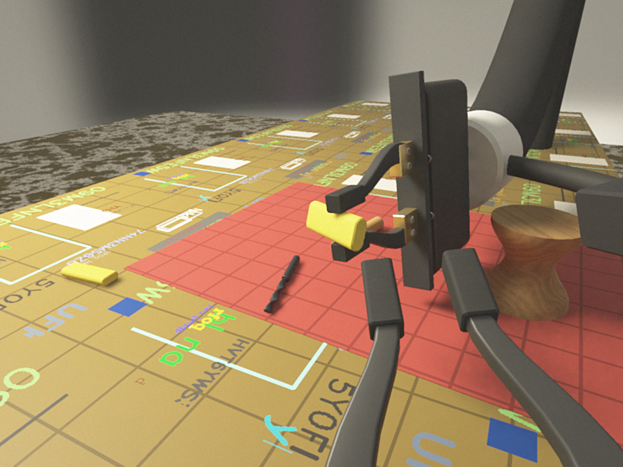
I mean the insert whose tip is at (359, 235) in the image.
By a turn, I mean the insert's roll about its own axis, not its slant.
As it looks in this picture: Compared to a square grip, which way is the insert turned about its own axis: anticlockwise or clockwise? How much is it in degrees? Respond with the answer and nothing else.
clockwise, 19°
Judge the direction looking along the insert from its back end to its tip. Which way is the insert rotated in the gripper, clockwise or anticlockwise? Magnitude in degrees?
anticlockwise, 19°
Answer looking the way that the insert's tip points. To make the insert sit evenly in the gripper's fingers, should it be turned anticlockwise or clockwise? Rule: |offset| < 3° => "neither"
clockwise
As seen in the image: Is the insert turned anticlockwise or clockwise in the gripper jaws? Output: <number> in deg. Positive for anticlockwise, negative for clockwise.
-19
